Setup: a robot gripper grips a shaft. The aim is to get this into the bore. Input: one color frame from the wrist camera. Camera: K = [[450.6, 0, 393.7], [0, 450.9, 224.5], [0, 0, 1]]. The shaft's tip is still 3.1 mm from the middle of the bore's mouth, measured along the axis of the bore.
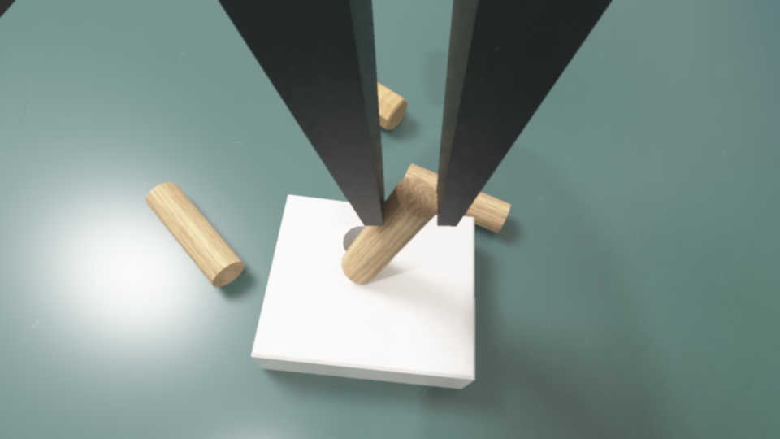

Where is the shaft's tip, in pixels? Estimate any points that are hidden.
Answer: [359, 266]
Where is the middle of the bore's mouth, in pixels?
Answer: [361, 242]
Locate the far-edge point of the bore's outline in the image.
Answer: [362, 225]
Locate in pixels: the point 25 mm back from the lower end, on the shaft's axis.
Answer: [380, 241]
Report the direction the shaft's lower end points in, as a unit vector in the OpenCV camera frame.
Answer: [-0.42, 0.48, 0.77]
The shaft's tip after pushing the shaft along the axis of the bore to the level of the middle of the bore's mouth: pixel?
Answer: [358, 268]
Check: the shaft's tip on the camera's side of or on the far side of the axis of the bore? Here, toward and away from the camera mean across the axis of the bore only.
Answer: camera's side
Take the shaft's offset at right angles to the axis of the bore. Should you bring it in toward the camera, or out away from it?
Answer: Out away from it
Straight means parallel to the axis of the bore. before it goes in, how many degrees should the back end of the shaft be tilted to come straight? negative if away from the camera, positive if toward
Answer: +5°
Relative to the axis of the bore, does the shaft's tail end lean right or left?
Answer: right
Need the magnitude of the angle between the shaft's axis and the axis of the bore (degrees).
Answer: 19
